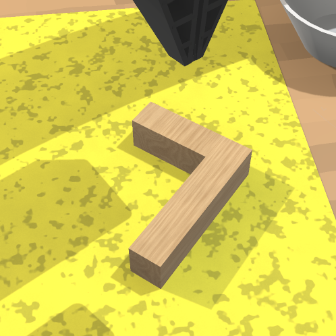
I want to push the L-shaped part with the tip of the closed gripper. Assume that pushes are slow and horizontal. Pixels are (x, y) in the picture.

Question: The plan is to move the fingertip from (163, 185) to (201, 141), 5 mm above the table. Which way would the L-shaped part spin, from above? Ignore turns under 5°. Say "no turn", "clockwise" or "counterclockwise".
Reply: clockwise
